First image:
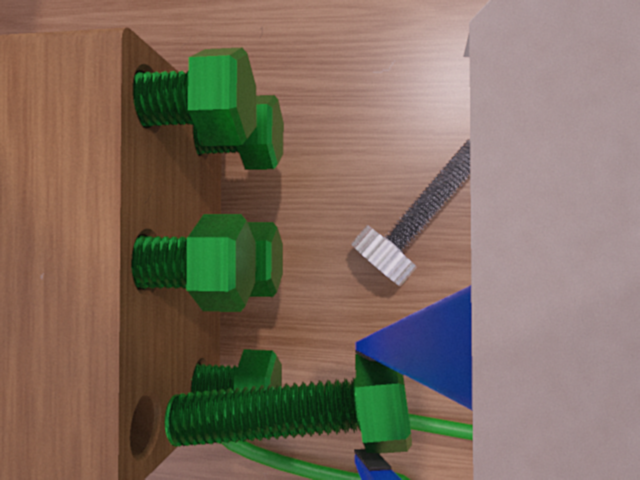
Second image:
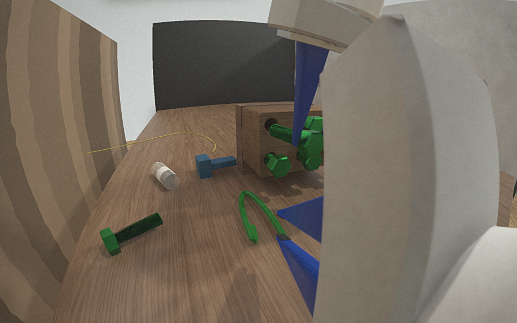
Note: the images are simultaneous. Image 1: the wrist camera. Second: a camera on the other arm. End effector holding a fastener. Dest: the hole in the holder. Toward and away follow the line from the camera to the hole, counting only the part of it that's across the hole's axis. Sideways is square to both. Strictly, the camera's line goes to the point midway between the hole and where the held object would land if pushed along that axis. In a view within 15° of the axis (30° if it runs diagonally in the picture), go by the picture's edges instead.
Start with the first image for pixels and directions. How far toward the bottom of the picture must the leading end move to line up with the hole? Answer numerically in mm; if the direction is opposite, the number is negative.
1.9
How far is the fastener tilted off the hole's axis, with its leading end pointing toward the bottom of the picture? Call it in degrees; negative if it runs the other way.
7
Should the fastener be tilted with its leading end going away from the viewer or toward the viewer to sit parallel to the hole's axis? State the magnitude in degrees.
3° toward
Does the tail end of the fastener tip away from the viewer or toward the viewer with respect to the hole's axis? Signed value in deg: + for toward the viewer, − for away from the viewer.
3
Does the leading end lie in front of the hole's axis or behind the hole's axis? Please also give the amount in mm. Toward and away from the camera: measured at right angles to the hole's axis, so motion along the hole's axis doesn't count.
4.2 mm behind
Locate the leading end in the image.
(175, 420)
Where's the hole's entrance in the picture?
(146, 425)
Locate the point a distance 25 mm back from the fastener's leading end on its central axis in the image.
(253, 413)
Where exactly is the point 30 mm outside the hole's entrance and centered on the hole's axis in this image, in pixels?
(243, 430)
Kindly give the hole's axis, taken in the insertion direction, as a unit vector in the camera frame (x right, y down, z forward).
[-0.99, -0.01, 0.14]
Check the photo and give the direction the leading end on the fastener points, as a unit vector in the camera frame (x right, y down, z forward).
[-0.98, 0.13, 0.13]
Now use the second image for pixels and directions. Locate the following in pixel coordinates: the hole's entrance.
(271, 125)
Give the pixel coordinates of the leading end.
(274, 130)
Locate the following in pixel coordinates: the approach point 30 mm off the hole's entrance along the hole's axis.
(283, 130)
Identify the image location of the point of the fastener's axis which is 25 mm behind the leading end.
(286, 134)
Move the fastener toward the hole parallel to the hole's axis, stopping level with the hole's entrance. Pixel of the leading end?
(271, 128)
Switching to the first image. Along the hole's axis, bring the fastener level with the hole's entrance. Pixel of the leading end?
(153, 418)
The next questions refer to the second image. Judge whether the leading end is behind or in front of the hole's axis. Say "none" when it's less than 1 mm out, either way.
Behind
